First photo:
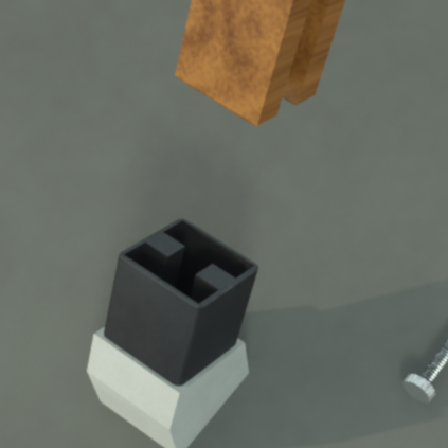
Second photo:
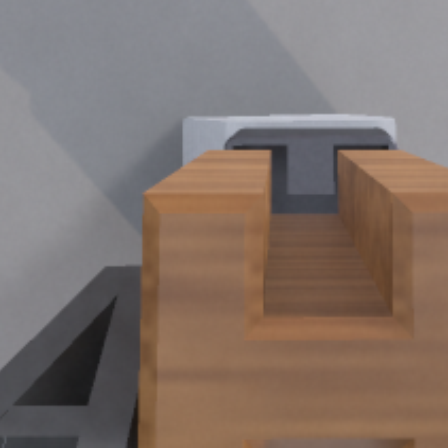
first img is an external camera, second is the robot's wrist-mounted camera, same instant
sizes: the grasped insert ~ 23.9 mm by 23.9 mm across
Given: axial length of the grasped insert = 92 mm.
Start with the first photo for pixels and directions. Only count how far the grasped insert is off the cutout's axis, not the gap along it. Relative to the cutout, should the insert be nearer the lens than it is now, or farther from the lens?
Farther
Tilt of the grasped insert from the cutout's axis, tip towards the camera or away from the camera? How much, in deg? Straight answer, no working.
Away, 1.9°
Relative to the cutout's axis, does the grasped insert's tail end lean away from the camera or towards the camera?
Towards
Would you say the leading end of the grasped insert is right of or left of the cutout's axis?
Right
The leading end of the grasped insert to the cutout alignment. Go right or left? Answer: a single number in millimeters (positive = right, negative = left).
-2.8
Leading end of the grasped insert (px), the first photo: (245, 89)
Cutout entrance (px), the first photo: (190, 260)
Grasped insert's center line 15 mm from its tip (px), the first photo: (260, 32)
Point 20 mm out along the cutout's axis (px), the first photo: (205, 198)
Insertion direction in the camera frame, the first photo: [-0.25, 0.76, 0.60]
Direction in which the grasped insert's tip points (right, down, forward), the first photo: [-0.26, 0.74, 0.62]
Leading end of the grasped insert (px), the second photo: (304, 248)
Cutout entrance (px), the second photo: (310, 224)
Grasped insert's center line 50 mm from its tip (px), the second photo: (313, 301)
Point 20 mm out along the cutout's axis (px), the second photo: (310, 239)
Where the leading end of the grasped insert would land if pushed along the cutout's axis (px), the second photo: (306, 206)
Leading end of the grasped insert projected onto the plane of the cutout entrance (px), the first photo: (200, 264)
